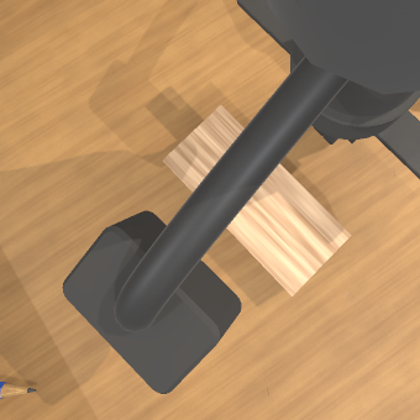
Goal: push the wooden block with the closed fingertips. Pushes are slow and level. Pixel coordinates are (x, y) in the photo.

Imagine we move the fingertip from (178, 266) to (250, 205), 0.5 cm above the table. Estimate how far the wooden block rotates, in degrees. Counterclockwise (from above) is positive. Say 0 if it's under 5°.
0
